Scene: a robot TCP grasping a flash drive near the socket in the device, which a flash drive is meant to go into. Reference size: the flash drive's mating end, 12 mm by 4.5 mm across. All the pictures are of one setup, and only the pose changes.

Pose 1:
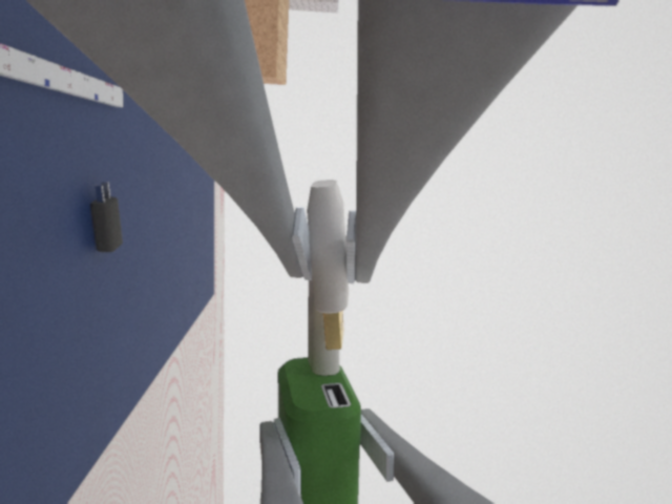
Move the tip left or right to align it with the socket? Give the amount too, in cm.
0.03 cm right
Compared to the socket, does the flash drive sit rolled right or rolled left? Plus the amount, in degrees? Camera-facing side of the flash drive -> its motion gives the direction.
16° left
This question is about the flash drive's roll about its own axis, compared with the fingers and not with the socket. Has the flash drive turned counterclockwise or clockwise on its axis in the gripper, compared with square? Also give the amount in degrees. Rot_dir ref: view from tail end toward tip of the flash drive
0°
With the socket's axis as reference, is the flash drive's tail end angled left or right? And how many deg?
5° left
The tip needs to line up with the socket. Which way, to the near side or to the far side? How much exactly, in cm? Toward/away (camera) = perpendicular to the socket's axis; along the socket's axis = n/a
0.15 cm to the near side
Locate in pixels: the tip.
(335, 340)
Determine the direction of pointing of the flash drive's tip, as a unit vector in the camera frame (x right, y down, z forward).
[0.07, 0.95, 0.30]

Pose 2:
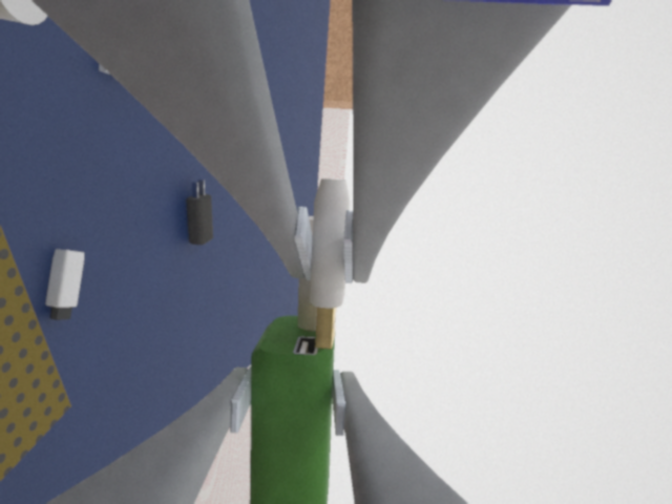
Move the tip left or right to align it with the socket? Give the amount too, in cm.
0.51 cm left
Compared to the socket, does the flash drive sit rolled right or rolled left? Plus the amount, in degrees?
2° left
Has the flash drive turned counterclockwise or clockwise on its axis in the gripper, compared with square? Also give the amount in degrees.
0°
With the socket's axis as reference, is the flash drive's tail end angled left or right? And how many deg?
1° right
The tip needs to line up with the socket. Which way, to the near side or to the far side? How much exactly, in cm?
0.31 cm to the near side
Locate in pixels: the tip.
(325, 341)
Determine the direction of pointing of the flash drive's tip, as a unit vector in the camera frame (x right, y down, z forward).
[-0.05, 0.98, 0.17]

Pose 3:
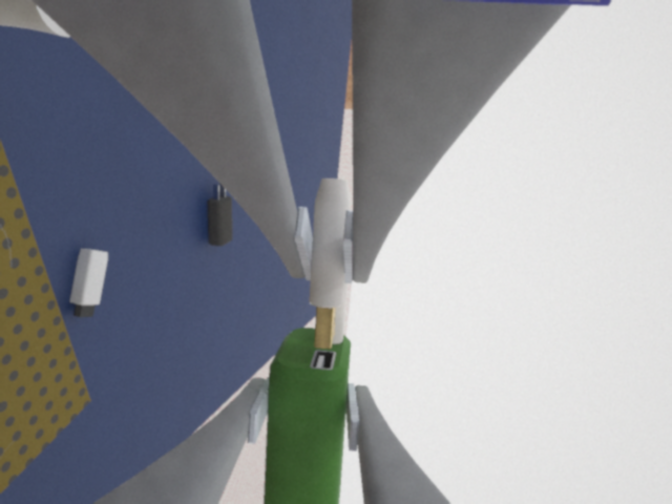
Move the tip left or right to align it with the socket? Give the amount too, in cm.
0.00 cm
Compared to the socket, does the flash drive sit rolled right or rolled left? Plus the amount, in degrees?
0°
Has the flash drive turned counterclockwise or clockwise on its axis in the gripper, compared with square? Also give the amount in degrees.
0°
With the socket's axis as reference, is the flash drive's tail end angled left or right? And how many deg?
0°
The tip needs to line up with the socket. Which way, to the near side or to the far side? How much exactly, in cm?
0.00 cm
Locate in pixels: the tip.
(324, 341)
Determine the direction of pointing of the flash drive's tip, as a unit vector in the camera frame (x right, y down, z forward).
[-0.06, 0.98, 0.17]

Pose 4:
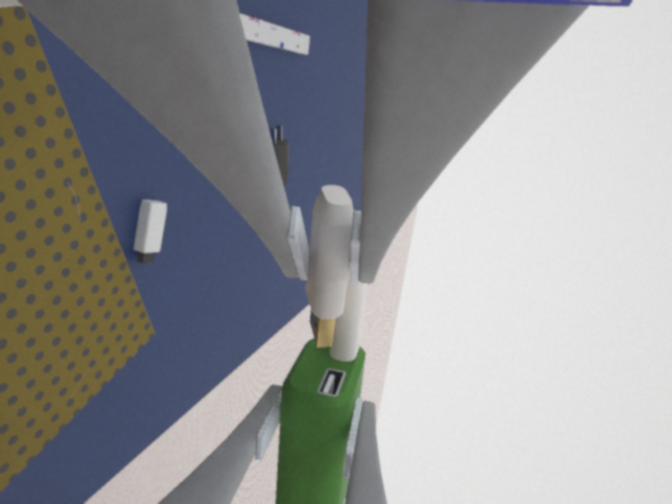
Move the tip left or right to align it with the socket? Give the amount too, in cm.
0.49 cm right
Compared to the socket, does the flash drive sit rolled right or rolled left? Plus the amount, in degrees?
27° right
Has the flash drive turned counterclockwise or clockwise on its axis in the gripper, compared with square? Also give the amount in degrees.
18° counterclockwise
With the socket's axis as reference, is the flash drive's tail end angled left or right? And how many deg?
2° right
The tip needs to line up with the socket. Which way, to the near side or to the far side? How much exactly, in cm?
0.11 cm to the near side
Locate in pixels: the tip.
(320, 333)
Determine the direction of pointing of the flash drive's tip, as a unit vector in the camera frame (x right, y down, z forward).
[-0.10, 0.85, 0.52]

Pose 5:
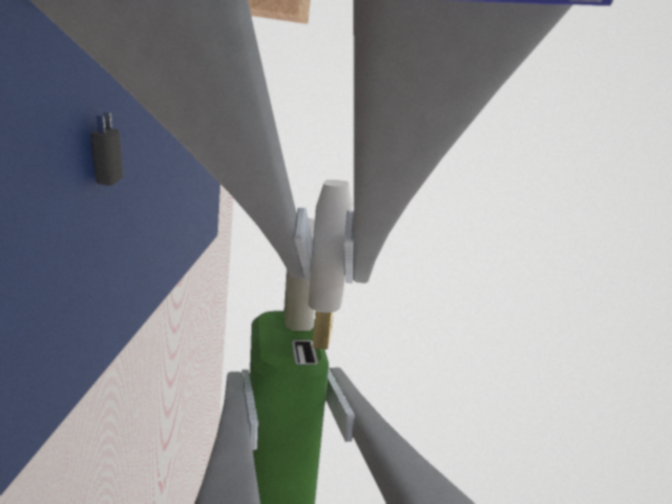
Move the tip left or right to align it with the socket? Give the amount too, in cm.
0.49 cm left
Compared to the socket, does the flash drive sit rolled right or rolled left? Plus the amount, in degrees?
15° left
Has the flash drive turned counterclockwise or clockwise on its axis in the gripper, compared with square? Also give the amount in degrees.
0°
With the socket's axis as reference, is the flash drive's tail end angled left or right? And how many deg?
0°
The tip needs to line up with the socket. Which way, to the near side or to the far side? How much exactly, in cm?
0.08 cm to the near side
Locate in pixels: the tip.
(322, 339)
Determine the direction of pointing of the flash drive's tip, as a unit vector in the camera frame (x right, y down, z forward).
[-0.09, 0.95, 0.30]

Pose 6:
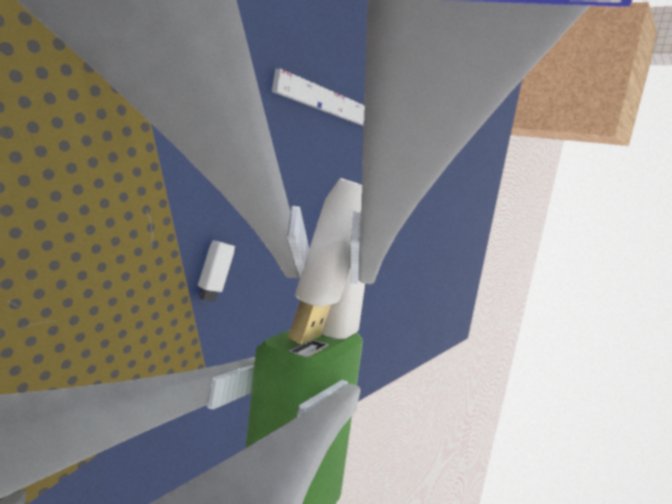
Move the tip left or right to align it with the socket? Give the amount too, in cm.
0.17 cm right
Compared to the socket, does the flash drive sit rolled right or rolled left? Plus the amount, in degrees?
0°
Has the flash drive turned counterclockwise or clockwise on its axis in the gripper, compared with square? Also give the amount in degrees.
22° clockwise
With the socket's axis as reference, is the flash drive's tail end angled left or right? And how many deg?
11° right
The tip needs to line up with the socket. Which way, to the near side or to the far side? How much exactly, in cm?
0.10 cm to the near side
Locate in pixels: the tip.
(304, 337)
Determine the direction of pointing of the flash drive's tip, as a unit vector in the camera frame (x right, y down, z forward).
[-0.31, 0.93, 0.18]
